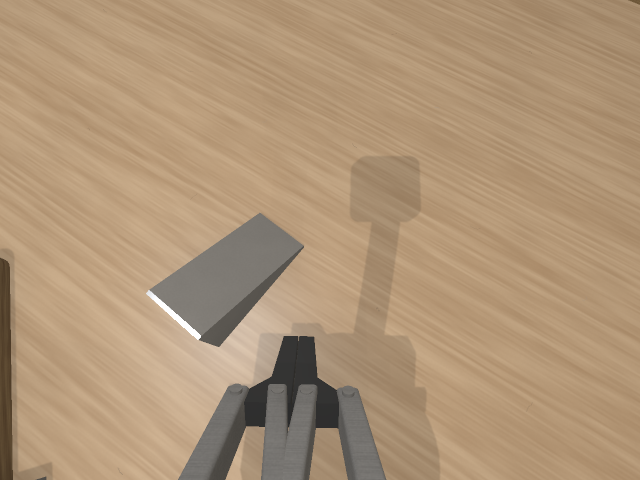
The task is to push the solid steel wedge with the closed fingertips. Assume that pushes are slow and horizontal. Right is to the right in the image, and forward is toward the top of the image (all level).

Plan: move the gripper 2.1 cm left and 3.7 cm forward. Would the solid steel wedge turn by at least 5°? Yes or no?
Yes

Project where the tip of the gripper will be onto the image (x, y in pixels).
(257, 269)

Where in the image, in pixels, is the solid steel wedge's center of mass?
(223, 285)

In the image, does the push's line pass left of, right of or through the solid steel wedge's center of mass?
Right of it

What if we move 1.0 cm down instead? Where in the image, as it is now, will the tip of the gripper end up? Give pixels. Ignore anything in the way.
(300, 348)

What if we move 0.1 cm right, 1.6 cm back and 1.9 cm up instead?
(298, 384)

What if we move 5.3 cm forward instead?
(300, 238)

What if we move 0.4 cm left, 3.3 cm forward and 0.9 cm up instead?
(290, 271)

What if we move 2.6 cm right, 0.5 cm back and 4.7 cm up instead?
(368, 350)

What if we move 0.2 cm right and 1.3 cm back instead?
(301, 375)
